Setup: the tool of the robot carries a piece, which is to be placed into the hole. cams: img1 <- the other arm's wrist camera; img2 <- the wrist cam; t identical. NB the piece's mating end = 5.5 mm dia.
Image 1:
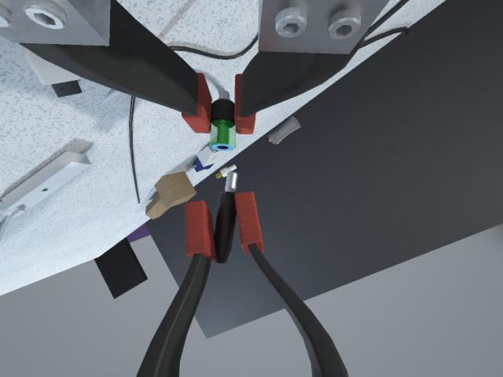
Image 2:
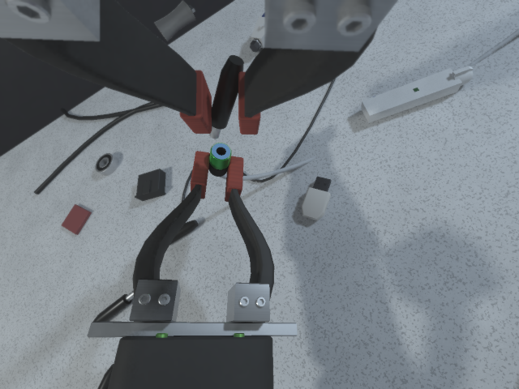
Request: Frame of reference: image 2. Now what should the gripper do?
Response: Tilt the piece's rear end 7° to the left and 8° nearer to the camera, pivoting on its tip. Move the piece 5.4 mm to the right and 1.0 mm nearer to the camera. Then slide it straight in.
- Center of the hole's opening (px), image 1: [222, 147]
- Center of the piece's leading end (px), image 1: [232, 172]
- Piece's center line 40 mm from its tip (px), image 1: [221, 249]
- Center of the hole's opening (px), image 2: [221, 151]
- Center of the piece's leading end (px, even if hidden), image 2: [213, 136]
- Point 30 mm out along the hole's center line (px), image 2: [226, 119]
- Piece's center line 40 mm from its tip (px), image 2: [232, 73]
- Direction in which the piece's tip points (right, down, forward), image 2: [-0.36, 0.49, 0.80]
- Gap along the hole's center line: 12.6 mm
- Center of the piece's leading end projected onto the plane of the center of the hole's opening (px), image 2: [212, 148]
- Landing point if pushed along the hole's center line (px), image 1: [233, 148]
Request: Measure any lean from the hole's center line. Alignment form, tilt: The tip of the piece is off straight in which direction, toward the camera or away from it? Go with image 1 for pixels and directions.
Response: The tip is off straight by 9° toward the camera.
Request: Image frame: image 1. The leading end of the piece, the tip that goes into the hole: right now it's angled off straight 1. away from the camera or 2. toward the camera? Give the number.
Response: 2
